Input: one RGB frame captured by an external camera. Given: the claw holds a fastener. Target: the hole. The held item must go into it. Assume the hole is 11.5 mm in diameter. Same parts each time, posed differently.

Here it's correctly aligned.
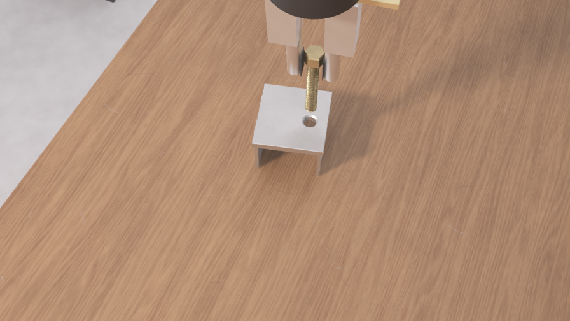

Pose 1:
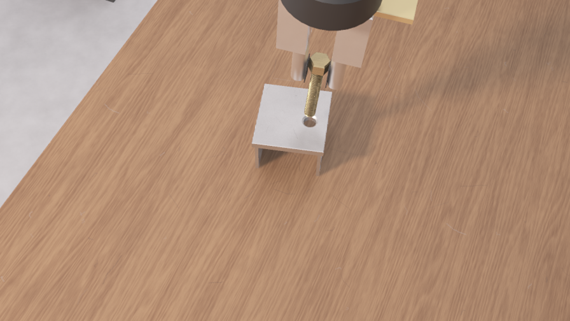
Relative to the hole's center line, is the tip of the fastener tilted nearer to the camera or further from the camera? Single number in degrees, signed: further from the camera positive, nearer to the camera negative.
+1
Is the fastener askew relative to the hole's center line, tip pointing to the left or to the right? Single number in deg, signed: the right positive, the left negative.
-5
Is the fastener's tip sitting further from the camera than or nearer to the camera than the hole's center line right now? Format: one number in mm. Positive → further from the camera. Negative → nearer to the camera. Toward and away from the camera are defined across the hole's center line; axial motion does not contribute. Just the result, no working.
-3
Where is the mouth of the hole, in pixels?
(309, 121)
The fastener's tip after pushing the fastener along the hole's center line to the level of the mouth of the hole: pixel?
(308, 124)
